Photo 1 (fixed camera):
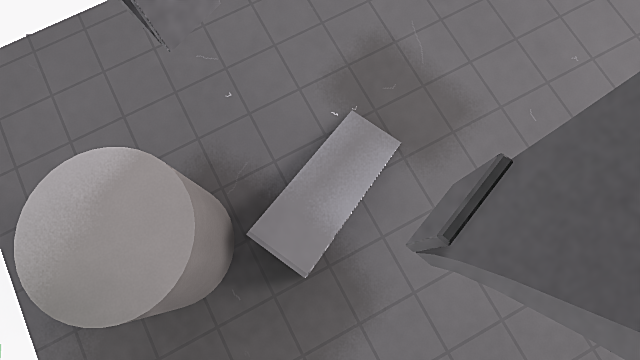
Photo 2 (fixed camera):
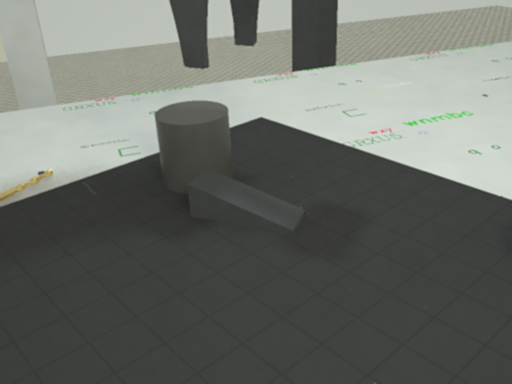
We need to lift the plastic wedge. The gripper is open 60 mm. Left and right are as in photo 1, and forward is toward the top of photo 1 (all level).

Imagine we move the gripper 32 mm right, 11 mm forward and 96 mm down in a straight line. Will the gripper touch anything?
No
